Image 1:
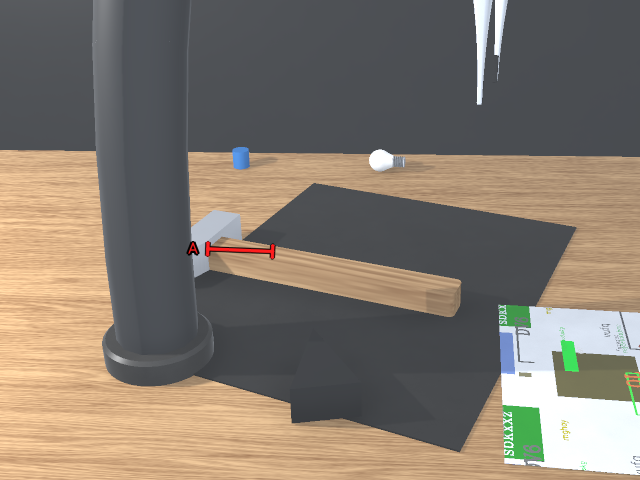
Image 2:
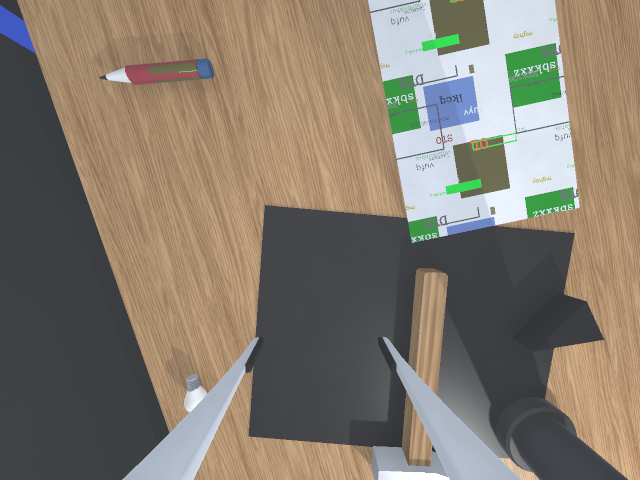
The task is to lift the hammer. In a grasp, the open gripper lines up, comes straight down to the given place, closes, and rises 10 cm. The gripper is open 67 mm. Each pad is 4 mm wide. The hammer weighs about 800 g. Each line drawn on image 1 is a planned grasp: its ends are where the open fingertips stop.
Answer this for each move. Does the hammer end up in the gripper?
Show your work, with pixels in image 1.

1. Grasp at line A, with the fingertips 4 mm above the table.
Open fingertips: (207, 248) and (272, 251)
Way in: a finger hits the hammer at (204, 225).
Answer: No
